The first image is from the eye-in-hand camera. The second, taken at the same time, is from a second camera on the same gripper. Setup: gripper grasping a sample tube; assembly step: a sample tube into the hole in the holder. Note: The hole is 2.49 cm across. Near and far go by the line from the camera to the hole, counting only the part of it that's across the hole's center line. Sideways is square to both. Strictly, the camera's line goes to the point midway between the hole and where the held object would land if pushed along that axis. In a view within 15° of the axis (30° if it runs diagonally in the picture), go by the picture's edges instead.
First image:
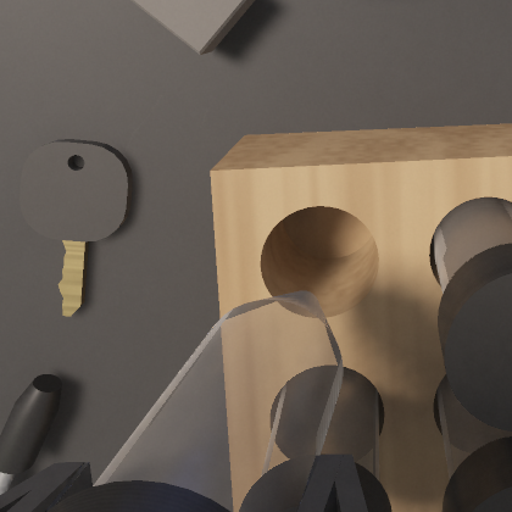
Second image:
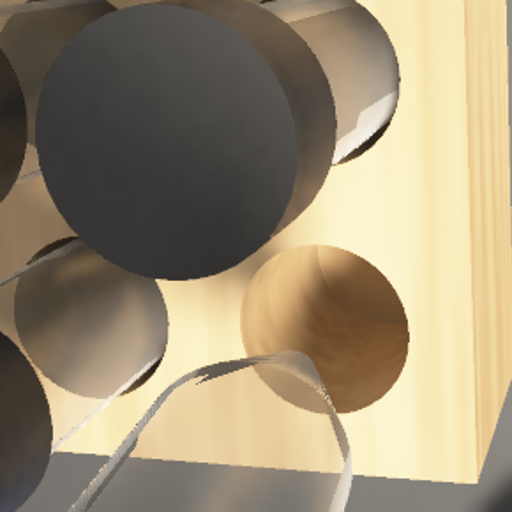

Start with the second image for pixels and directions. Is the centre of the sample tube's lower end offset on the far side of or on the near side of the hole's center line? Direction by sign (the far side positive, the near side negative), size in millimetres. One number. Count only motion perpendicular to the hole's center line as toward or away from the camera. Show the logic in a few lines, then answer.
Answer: The second image: tip at [293, 371], hole at [323, 330]
The first image: tip at [304, 304], hole at [320, 262]
Let g be the gap along the axis, d the offset away from the second image's camera, and s the offset to the right in the second image
s ≈ 0.4 mm
In the second image it looks 6.0 mm out along the axis: 0.52 g + 0.86 d = 6.0
In the first image it looks 7.9 mm out along the axis: 0.4 g - 0.82 d - 0.4 s = 7.9
Solving: g = 15.4 mm, d = -2.3 mm
=> -2.3
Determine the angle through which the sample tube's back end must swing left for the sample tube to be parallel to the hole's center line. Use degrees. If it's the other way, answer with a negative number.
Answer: +6
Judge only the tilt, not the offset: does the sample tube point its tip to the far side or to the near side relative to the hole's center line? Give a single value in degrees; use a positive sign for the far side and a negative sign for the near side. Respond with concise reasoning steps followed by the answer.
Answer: If it were straight, the sample tube would be seen about 34° from end-on
It's seen about 30° from end-on
Its back end leans 34 - 30 = 4° to the near side, so its tip points to the far side
=> +4
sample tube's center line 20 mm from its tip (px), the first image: [272, 366]
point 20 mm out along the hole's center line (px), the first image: [310, 308]
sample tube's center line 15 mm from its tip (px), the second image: [258, 437]
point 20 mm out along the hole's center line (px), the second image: [264, 401]
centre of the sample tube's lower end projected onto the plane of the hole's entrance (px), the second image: [334, 320]
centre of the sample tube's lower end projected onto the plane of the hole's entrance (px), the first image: [312, 269]
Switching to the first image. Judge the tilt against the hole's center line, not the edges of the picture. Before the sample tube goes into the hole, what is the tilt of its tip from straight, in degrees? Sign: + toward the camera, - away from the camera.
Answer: +2°
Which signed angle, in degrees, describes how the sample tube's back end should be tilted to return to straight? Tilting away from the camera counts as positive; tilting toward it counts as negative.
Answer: -2°
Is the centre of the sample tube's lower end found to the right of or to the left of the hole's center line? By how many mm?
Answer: 1.3 mm left
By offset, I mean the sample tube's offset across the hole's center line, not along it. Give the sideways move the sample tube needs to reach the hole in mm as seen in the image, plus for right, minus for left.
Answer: +1.3 mm
